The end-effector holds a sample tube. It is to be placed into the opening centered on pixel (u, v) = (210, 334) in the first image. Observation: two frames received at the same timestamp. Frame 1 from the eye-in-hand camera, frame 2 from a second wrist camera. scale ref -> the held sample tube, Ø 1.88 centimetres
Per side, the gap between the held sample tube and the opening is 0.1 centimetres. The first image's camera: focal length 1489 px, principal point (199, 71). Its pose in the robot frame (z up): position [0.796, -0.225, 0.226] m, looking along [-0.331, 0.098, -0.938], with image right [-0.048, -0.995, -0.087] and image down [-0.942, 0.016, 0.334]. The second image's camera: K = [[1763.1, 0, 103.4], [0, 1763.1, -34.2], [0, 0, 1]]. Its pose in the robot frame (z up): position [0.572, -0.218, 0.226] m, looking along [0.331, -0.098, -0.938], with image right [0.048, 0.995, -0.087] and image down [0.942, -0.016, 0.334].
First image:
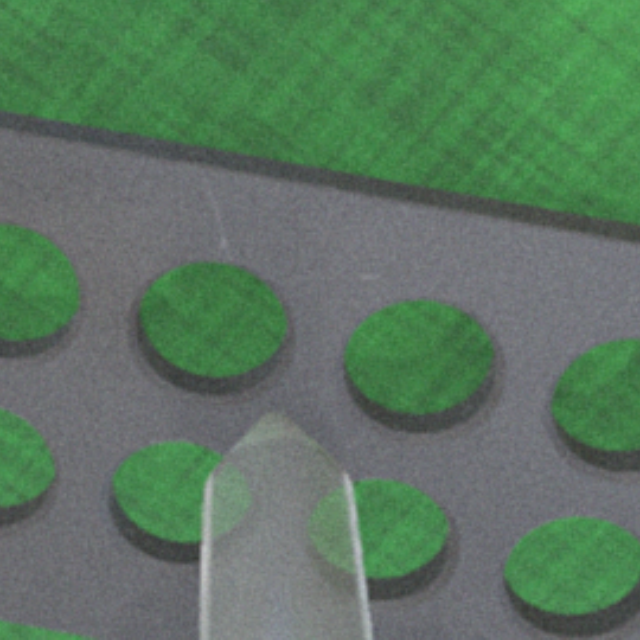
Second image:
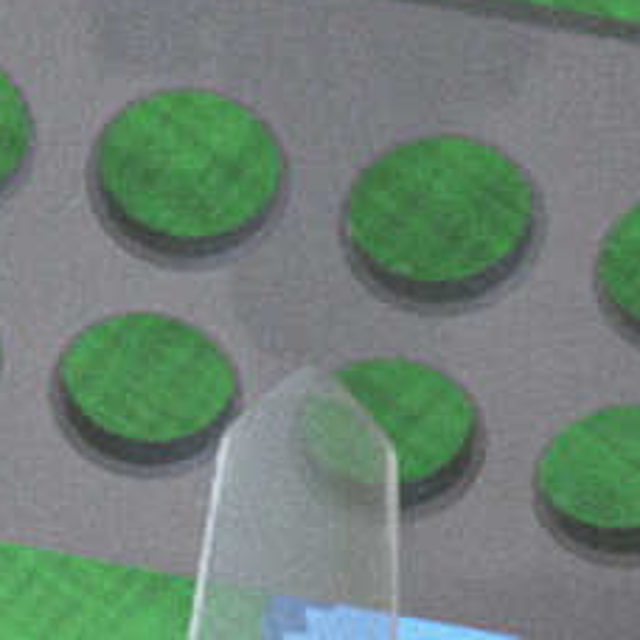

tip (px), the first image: (274, 427)
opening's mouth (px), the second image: (387, 442)
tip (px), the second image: (314, 382)
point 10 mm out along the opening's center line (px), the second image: (393, 494)
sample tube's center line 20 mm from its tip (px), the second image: (305, 490)
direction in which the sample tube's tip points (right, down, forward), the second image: [0.15, -0.33, 0.93]
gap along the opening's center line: 0.005 m
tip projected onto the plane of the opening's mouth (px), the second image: (313, 358)
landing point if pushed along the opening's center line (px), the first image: (276, 406)
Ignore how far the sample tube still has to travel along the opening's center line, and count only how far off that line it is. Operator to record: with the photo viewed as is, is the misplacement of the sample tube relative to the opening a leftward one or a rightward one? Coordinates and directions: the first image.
Rightward
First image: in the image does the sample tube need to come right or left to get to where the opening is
left
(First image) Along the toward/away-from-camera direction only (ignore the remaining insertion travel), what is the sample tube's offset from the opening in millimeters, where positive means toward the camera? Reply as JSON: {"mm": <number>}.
{"mm": -10}
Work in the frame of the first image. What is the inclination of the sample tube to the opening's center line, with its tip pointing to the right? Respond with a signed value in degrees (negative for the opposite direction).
-3.9
